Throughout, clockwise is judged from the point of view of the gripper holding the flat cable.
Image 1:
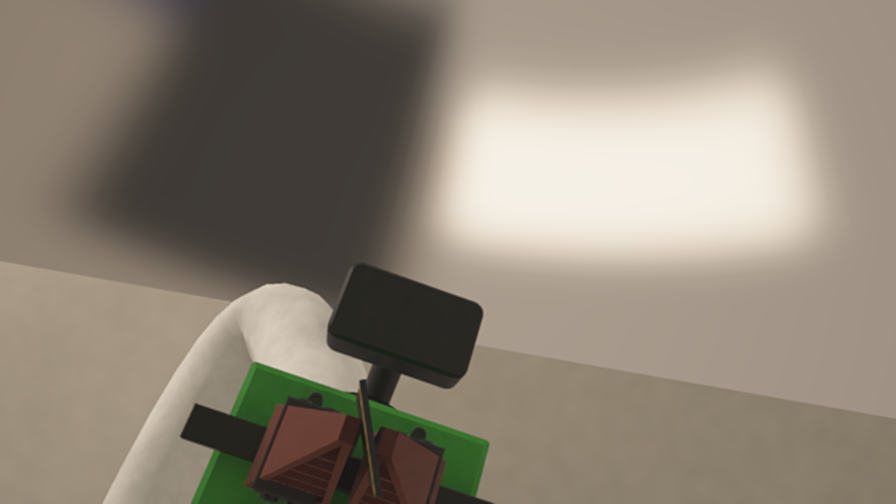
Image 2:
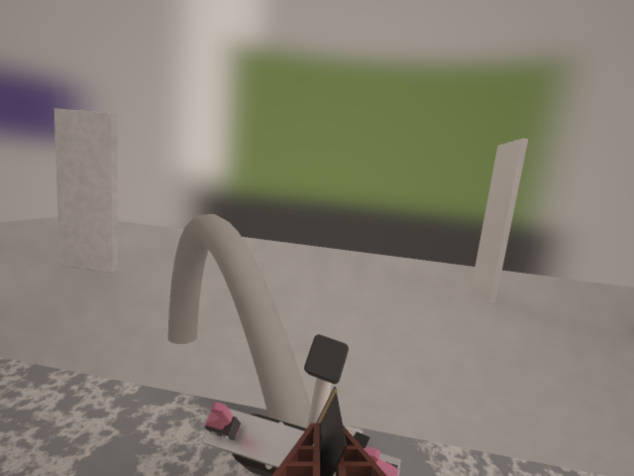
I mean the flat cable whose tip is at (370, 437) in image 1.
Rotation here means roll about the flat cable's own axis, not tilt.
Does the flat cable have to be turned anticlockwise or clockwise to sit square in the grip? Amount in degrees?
28 deg anticlockwise
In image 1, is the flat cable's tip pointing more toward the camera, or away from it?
Toward
